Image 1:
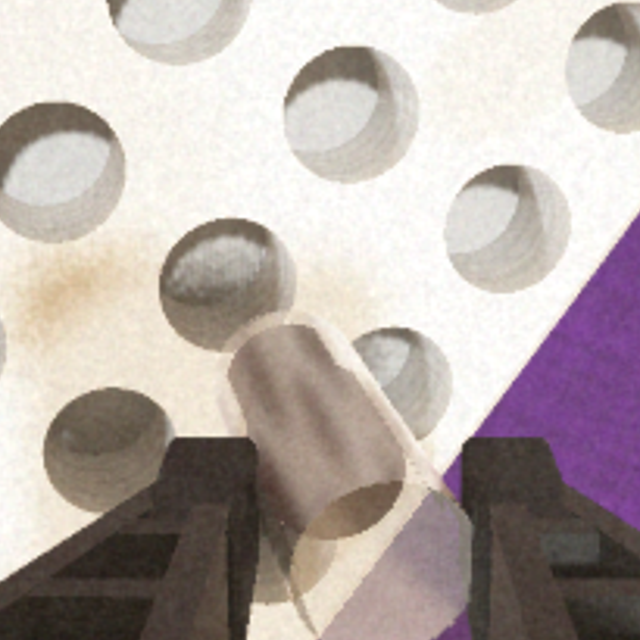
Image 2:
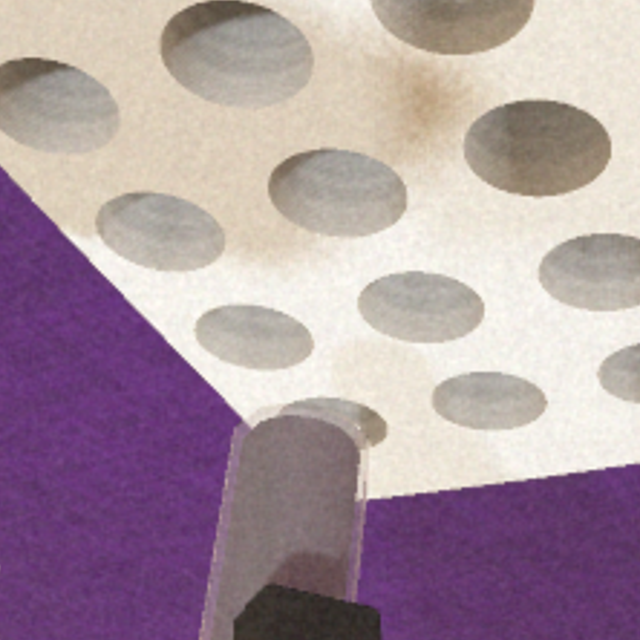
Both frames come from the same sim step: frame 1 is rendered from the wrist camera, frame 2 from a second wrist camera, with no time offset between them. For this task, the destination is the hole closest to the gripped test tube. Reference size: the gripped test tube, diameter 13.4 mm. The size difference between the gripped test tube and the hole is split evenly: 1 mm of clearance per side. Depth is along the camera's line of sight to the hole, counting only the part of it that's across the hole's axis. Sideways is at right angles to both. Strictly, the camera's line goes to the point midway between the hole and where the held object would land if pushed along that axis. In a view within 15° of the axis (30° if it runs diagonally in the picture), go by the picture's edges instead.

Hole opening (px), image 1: (228, 285)
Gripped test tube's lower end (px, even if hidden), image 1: (284, 377)
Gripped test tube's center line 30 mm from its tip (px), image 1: (355, 513)
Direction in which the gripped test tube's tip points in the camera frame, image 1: [-0.22, -0.36, 0.91]
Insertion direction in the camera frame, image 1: [-0.25, -0.36, 0.90]
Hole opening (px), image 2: (337, 194)
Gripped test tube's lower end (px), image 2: (303, 435)
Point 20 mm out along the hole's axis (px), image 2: (316, 350)
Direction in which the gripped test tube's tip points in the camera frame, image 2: [0.13, -0.73, 0.67]
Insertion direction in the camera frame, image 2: [0.15, -0.75, 0.65]
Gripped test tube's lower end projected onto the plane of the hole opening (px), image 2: (336, 195)
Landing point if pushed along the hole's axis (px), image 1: (229, 286)
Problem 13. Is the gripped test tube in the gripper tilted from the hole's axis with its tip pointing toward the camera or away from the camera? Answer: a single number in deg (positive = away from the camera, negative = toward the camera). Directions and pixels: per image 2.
1
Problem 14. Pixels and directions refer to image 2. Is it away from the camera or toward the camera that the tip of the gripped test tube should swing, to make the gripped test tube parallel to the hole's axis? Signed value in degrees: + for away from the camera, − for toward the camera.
-1
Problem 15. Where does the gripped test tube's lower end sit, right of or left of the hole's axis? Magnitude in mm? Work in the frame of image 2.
Left, 0.1 mm
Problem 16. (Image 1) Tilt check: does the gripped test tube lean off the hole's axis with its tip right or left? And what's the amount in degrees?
Right, 1°
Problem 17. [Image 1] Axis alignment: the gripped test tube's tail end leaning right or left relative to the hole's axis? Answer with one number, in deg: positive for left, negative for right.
1
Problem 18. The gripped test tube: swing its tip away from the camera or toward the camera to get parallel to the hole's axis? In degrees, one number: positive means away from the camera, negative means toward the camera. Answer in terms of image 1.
-1
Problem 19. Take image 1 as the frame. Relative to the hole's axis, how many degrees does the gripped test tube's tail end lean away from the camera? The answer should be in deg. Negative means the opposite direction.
-1
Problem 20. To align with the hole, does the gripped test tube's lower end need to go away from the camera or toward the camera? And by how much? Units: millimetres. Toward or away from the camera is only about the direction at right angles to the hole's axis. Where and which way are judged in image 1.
Toward, 0.1 mm
